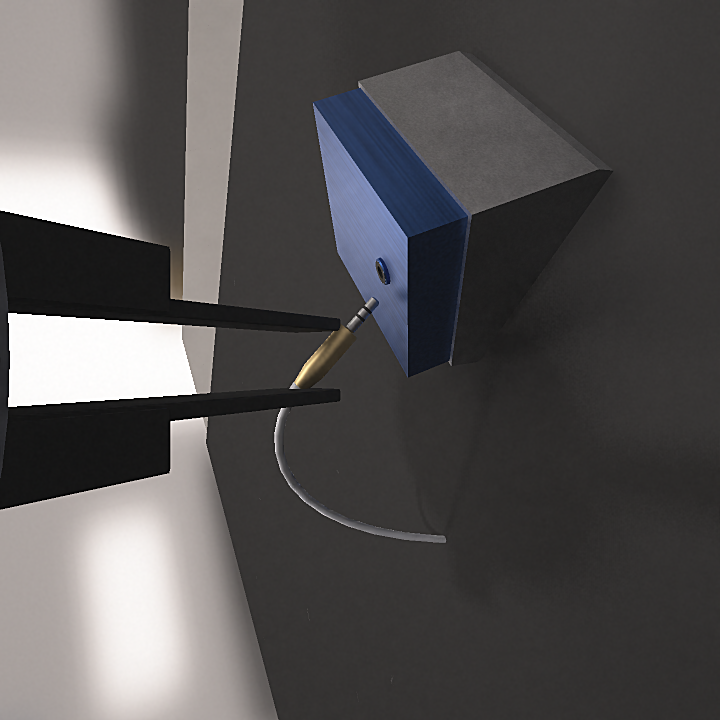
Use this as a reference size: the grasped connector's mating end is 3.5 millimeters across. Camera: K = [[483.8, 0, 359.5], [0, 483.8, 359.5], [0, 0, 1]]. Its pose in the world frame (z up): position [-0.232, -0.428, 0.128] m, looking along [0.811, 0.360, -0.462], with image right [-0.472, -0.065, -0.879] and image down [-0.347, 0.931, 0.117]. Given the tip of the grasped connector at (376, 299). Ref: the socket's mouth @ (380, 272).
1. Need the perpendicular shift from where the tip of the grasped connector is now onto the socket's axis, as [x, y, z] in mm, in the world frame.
[-3.3, -9.0, 4.1]
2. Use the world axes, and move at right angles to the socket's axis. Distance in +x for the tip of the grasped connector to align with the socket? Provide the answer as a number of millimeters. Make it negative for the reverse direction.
-3.3
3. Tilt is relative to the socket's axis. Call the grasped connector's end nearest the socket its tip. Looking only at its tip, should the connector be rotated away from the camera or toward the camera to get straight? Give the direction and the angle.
Away from the camera, 5.7°
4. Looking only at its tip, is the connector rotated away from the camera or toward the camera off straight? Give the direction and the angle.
Toward the camera, 5.7°
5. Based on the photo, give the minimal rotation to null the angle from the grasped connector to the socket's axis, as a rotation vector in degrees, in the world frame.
[28, 4, -7]
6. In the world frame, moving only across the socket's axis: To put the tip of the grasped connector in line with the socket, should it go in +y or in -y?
-y
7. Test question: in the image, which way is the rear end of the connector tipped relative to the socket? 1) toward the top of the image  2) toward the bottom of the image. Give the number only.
2
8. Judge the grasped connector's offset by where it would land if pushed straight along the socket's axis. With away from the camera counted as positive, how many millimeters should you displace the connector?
-6.9 mm
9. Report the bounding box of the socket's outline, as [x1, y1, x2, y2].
[377, 266, 383, 278]
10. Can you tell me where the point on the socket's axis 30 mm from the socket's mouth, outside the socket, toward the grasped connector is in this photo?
(292, 304)
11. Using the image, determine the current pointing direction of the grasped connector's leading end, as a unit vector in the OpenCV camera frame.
[0.66, -0.75, -0.02]
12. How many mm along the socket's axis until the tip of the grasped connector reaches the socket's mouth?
2.7 mm
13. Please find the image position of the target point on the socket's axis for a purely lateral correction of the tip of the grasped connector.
(372, 275)
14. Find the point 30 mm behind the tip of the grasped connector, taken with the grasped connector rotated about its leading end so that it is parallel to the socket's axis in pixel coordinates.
(292, 331)
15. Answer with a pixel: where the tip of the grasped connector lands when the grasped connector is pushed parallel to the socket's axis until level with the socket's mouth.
(383, 296)
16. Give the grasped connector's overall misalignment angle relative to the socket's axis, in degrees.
28.8°
